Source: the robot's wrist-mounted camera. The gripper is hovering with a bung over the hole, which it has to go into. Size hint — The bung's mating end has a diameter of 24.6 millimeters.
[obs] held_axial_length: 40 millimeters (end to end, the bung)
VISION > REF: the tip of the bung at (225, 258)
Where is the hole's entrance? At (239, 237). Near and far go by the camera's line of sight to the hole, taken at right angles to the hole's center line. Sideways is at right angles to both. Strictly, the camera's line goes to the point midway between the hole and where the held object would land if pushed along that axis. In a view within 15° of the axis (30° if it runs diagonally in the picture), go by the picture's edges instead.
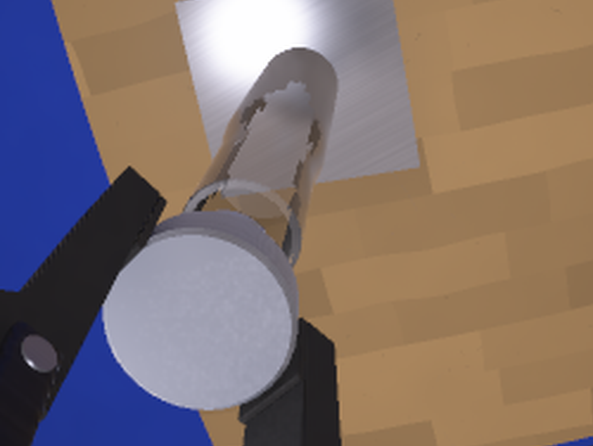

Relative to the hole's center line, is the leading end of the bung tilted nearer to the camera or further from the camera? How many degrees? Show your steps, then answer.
If it were straight, the bung would be seen about 30° from end-on
It's seen about 18° from end-on
Its back end leans 30 - 18 = 12° nearer to the camera, so its leading end points further from the camera
Answer: Further, 12°
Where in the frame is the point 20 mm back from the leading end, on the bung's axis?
(213, 287)
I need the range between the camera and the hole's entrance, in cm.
16.9 cm
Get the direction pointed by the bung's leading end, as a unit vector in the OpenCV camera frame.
[-0.02, -0.15, 0.99]
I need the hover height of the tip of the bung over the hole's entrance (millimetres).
10.2 mm
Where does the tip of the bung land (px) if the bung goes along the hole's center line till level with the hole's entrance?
(233, 239)
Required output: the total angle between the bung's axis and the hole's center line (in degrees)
12°
